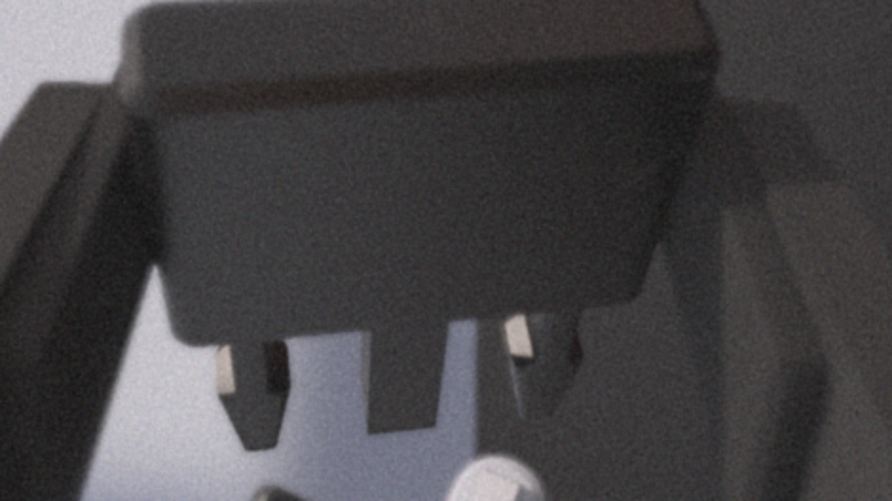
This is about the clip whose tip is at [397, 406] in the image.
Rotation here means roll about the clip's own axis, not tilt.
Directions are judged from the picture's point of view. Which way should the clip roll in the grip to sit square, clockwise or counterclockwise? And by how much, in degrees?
clockwise, 9°

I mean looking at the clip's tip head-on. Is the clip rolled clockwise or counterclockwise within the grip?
clockwise
